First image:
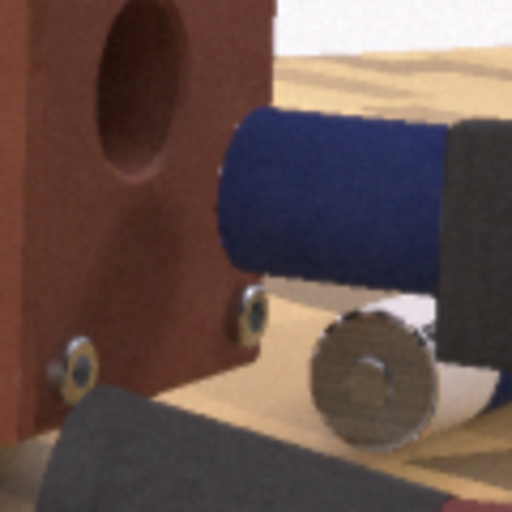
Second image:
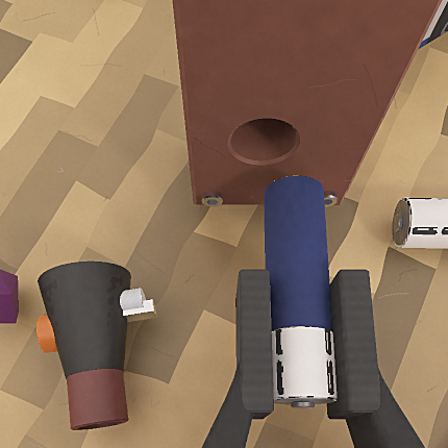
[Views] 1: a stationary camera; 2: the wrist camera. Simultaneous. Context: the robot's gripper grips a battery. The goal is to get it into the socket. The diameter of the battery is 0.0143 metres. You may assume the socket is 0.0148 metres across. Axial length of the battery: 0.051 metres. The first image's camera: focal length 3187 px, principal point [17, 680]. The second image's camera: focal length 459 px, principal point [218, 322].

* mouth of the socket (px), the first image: [144, 87]
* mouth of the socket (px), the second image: [263, 143]

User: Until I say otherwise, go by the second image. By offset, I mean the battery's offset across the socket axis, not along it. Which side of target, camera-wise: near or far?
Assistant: Far.

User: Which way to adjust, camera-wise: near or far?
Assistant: Near.

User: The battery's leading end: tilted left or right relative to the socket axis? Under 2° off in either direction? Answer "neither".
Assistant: neither
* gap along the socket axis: 7 mm
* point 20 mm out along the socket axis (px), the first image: [357, 108]
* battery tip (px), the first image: [253, 189]
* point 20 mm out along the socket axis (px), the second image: [265, 223]
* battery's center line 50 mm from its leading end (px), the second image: [302, 401]
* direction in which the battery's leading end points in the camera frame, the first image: [-0.85, -0.18, 0.50]
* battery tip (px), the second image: [293, 191]
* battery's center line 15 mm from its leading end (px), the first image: [411, 208]
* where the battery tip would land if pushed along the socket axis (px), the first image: [184, 181]
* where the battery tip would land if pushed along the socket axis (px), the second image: [292, 167]
